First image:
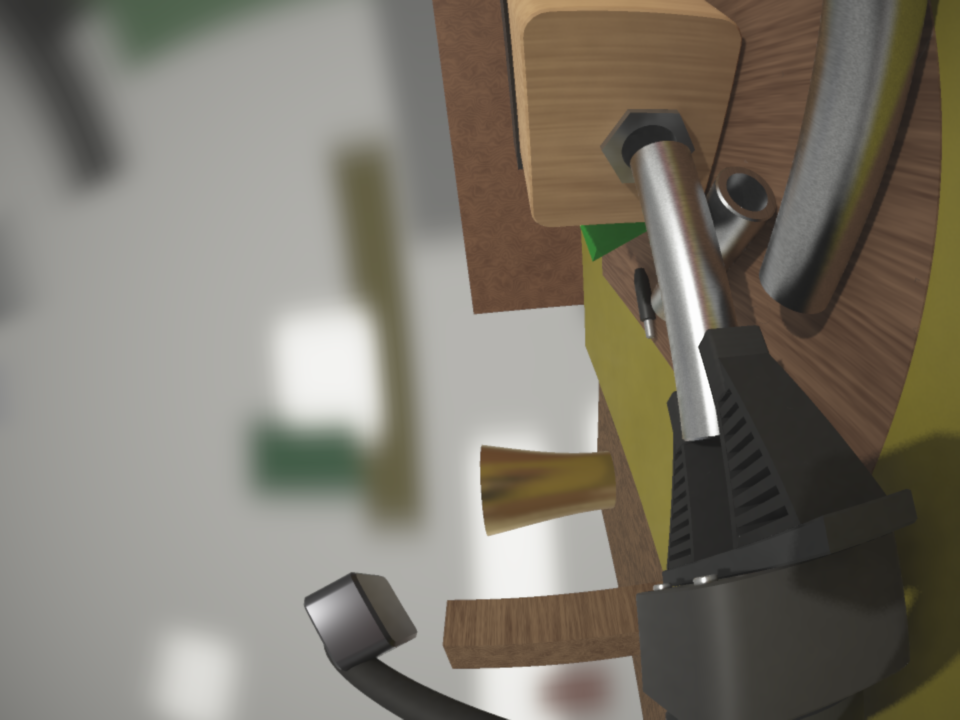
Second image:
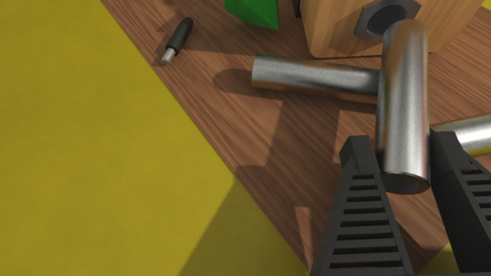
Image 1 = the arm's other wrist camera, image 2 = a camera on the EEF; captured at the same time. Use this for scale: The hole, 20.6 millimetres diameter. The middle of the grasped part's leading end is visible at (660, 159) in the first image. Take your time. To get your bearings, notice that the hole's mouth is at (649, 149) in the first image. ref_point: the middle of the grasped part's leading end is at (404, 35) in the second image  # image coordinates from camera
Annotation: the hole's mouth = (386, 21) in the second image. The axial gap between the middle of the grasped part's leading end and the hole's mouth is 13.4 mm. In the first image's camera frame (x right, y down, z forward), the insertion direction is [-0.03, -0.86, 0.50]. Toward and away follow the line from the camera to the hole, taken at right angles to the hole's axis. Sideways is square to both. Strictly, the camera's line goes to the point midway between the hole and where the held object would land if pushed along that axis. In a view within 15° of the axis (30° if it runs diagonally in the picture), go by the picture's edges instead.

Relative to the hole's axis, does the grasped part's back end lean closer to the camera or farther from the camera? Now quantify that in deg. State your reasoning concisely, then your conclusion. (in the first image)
If it were straight, the grasped part would be seen about 40° from end-on
It's seen about 58° from end-on
Its back end leans 58 - 40 = 18° farther from the camera, so its tip points closer to the camera
So: farther, 18°

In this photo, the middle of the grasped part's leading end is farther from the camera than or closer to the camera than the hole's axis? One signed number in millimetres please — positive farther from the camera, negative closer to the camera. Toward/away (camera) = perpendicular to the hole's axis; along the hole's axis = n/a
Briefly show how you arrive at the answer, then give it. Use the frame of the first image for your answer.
The first image: tip at (660, 159), hole at (649, 149)
The second image: tip at (404, 35), hole at (386, 21)
Let g be the gap along the axis, d the offset away from the first image's camera, and s the offset to the right in the first image
s ≈ 1.7 mm
In the first image it looks 4.4 mm out along the axis: 0.63 g + 0.78 d - 0.01 s = 4.4
In the second image it looks 4.9 mm across the axis (right is positive): -0.99 d - 0.12 s = 4.9
Solving: g = 13.4 mm, d = -5.2 mm
So: -5.2
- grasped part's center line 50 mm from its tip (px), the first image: (698, 308)
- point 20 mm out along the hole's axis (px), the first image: (667, 184)
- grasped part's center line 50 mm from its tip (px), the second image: (401, 111)
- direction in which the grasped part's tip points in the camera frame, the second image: [0.30, -0.84, 0.46]
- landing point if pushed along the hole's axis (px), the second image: (396, 19)
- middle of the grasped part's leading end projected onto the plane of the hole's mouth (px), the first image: (648, 137)

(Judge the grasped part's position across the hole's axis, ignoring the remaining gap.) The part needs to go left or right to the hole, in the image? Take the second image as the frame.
Left
